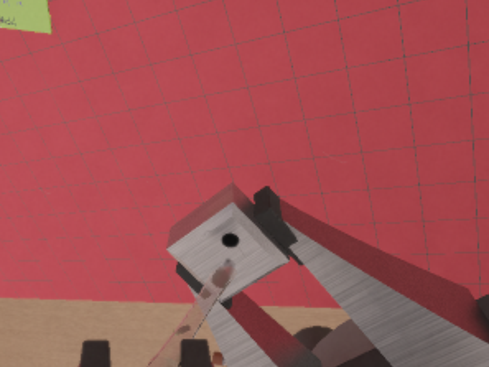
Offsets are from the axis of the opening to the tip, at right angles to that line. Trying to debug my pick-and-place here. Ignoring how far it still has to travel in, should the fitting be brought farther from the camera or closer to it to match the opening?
Closer
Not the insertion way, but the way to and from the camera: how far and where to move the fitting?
3.1 mm closer to the camera
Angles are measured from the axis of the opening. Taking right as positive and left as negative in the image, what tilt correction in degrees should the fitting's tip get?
-20°
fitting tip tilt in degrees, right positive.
20
